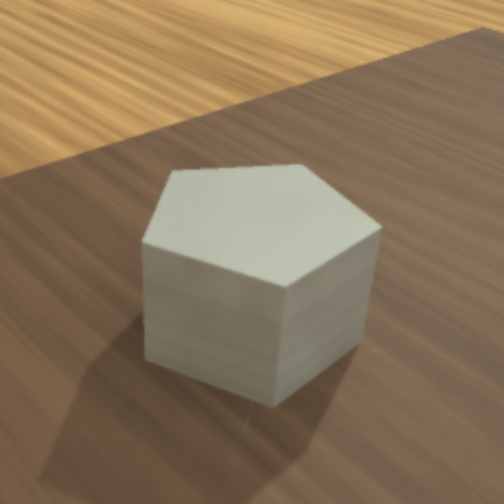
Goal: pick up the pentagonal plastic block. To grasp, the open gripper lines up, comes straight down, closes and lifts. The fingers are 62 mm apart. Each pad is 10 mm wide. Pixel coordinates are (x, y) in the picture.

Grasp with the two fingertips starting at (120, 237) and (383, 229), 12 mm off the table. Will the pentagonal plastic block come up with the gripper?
Yes.
